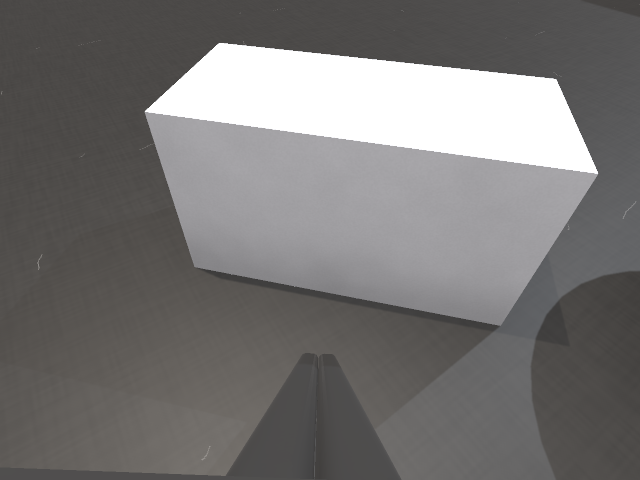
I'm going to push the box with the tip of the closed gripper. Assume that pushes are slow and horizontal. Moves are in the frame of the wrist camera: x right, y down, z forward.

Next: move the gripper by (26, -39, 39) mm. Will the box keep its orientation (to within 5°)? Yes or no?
No
